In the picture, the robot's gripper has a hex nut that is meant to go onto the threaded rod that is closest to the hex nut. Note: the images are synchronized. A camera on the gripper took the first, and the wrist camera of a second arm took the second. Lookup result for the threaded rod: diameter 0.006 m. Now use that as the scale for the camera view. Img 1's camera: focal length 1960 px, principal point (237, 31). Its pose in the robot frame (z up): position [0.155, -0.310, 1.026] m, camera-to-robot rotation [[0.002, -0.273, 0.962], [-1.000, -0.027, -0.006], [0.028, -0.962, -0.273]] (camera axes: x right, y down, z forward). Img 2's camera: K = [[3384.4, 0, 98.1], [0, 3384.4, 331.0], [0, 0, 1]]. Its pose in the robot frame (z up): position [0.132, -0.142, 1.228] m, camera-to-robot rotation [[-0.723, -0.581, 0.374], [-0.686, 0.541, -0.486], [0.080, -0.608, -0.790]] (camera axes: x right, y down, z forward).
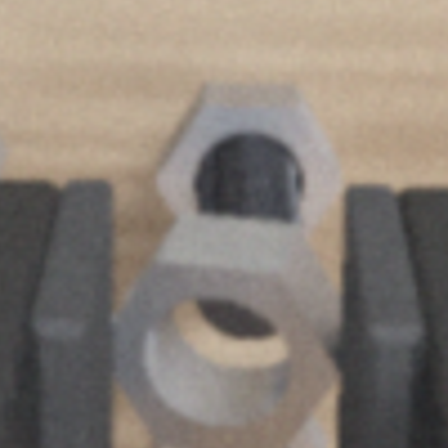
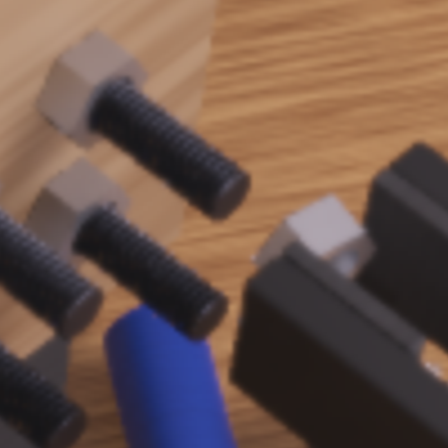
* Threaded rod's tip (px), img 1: (250, 291)
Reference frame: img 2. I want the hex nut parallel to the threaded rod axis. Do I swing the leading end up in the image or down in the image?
Down
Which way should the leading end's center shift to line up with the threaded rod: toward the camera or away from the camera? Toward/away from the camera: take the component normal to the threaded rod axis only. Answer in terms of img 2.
Away
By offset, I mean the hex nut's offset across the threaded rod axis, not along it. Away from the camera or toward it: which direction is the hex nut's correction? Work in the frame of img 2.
Away from the camera.
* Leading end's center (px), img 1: (239, 307)
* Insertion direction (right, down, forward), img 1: [0.00, -0.27, 0.96]
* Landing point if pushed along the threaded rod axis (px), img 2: (231, 183)
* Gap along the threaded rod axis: 8.3 mm
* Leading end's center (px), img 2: (297, 233)
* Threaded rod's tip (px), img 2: (232, 198)
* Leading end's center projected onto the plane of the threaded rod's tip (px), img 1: (239, 241)
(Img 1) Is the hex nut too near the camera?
Yes
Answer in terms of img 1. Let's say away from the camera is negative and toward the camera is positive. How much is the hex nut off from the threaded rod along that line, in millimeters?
+2.8 mm
